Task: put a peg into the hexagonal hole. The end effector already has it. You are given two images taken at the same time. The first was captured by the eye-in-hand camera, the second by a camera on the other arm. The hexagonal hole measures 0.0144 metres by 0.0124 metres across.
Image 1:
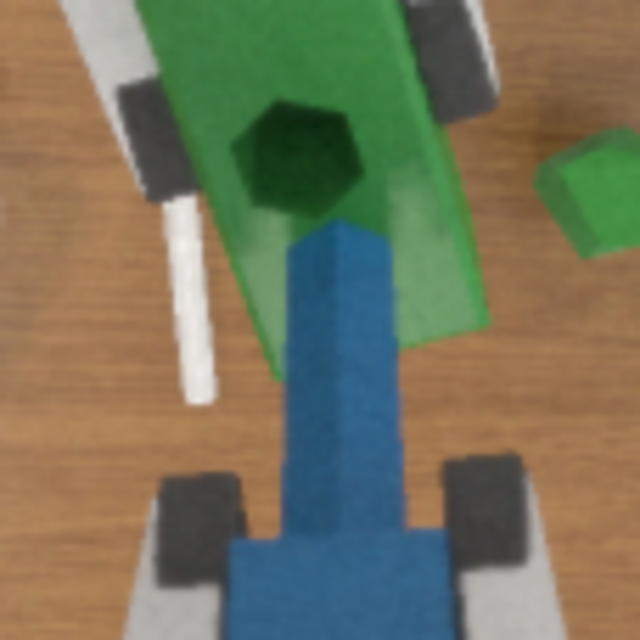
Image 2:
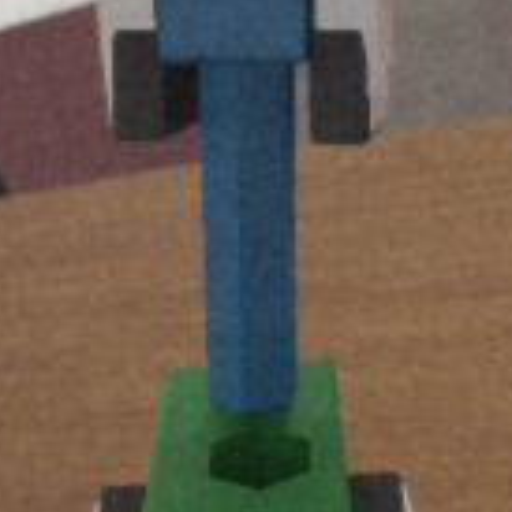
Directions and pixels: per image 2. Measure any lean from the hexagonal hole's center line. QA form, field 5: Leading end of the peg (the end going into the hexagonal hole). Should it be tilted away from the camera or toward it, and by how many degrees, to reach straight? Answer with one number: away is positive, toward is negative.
9°
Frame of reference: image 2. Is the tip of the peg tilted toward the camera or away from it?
toward
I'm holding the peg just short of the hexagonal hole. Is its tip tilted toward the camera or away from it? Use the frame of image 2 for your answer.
Toward the camera.
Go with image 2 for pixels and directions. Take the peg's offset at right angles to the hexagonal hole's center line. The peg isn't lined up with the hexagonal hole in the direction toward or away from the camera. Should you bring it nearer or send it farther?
Nearer
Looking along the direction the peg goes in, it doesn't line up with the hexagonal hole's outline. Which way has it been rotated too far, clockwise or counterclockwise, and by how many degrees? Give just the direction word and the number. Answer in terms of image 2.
clockwise 12
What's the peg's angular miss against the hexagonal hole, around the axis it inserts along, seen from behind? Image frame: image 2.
12 degrees clockwise
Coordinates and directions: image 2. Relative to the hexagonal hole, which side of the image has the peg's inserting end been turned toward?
Left
